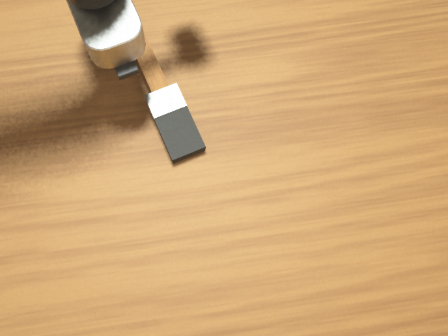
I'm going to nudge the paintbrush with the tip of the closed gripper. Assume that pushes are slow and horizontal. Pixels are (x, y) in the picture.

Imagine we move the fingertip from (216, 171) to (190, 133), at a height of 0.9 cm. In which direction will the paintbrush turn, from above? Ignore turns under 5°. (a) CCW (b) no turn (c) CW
b
